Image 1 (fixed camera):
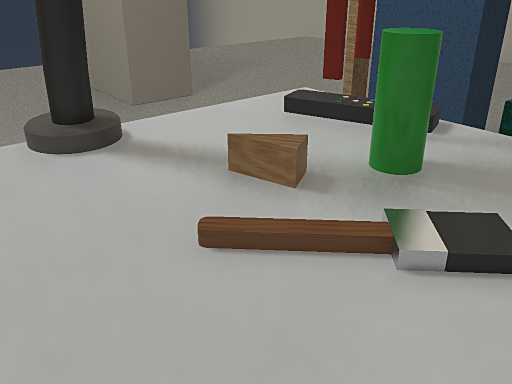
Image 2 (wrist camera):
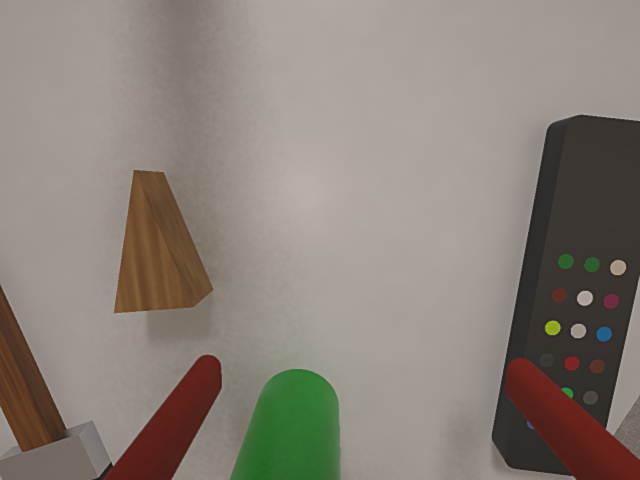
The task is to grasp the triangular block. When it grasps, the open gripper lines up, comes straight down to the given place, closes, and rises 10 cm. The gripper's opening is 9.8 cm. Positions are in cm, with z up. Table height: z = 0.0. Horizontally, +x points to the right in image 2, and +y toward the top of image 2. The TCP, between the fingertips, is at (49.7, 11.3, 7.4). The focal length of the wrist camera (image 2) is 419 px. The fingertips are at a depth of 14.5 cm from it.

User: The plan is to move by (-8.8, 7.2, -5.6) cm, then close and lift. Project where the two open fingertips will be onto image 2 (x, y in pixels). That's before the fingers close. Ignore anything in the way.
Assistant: (61, 173) and (271, 173)

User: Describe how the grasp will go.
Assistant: It's held firmly, and lifts cleanly.
